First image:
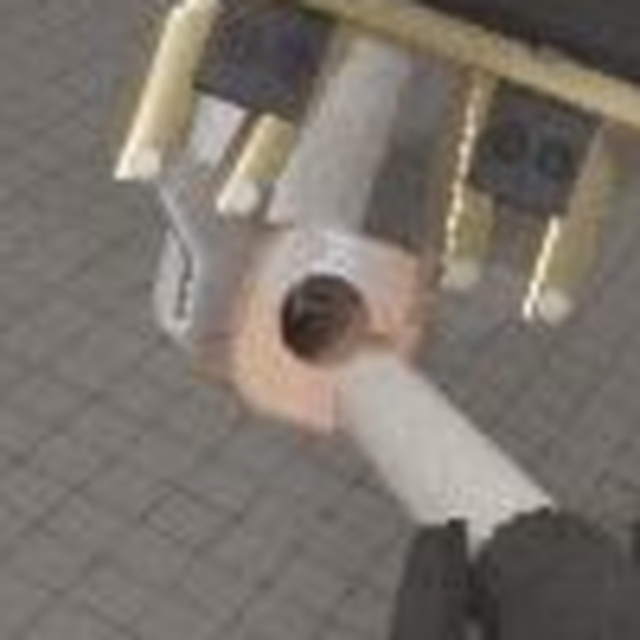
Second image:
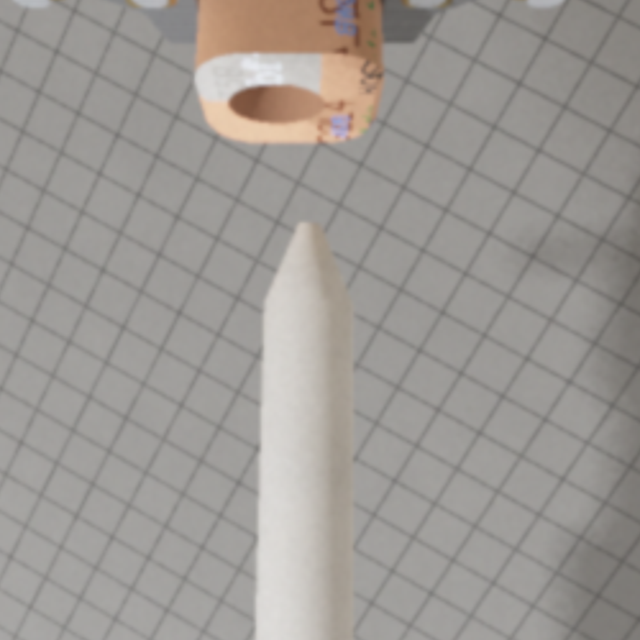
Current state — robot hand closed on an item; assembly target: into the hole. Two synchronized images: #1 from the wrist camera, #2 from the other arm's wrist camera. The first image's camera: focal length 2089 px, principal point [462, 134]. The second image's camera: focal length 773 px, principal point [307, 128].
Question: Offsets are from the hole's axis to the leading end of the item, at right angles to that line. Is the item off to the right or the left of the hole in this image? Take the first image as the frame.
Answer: The right
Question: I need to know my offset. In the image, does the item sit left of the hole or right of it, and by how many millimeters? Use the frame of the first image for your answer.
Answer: Right of it, 2 mm
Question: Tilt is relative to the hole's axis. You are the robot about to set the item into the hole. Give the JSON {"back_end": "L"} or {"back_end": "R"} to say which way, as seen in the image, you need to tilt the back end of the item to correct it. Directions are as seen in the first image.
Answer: {"back_end": "R"}
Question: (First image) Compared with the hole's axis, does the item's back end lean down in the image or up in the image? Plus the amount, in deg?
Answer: 6 deg down
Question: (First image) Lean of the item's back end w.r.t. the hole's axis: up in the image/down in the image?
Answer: down
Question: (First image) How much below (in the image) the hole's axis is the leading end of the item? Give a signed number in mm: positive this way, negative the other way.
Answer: 7
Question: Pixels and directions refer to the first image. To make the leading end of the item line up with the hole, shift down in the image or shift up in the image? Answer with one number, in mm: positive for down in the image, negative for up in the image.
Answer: -7
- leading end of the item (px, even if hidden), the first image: [363, 381]
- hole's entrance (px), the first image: [324, 320]
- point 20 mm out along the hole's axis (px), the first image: [355, 328]
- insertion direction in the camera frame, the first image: [-0.27, 0.03, 0.96]
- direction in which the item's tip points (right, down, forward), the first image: [-0.22, -0.08, 0.97]
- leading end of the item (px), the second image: [309, 223]
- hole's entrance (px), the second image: [276, 105]
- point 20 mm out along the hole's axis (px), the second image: [274, 247]
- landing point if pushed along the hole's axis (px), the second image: [309, 122]
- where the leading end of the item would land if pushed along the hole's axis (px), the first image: [339, 373]
